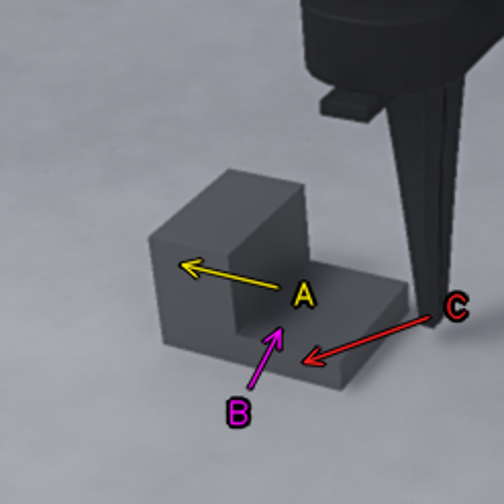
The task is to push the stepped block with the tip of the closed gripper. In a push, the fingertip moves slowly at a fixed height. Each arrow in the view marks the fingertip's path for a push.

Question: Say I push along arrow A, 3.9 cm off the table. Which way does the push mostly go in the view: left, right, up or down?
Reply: left

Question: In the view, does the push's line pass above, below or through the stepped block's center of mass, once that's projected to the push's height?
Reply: Below it

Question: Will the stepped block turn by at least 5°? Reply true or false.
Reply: true
